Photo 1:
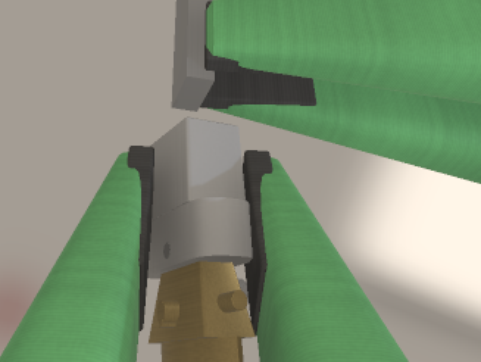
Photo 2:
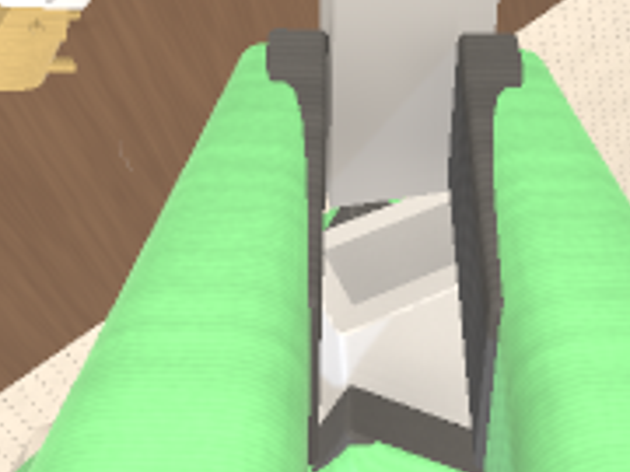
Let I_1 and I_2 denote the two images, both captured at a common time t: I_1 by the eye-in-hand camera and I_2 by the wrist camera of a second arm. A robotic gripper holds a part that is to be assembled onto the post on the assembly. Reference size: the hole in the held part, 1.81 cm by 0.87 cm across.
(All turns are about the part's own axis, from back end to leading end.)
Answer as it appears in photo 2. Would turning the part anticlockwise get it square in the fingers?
no
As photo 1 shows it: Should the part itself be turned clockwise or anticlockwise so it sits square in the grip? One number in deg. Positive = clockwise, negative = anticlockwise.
-25
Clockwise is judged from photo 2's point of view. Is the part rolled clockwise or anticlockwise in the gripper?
anticlockwise
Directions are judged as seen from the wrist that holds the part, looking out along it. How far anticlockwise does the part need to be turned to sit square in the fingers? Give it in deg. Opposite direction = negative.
25
